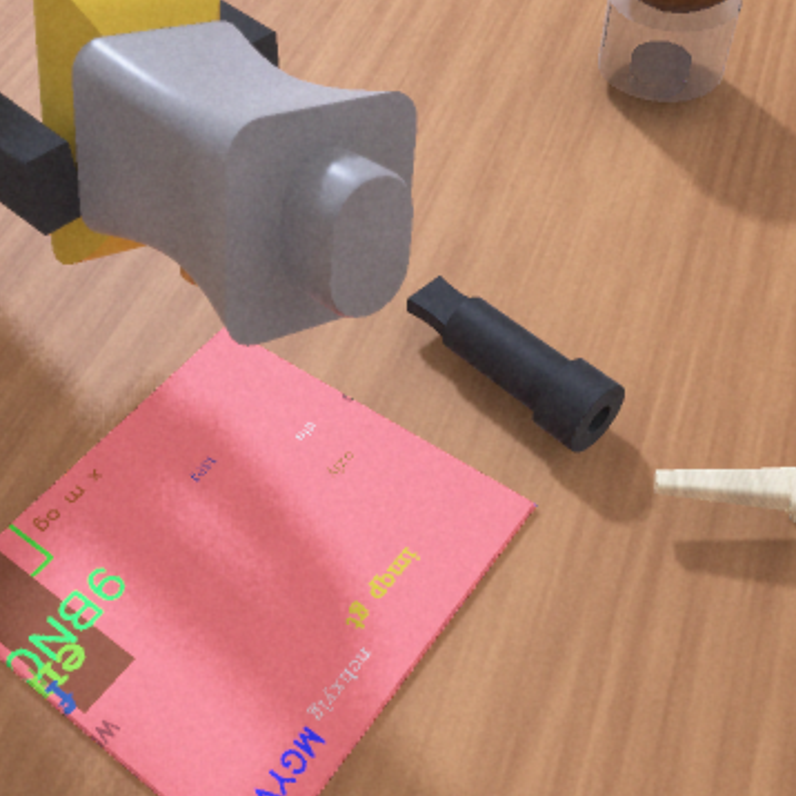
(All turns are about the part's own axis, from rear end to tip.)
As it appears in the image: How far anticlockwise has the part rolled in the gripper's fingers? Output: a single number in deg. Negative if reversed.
-15
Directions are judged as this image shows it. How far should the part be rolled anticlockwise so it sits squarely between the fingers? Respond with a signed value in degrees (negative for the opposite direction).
15
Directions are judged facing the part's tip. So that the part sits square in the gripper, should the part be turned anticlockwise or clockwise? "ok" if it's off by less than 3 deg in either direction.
anticlockwise
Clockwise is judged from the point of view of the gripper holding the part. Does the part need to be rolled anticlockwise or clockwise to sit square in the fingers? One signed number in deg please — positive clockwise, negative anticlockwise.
15
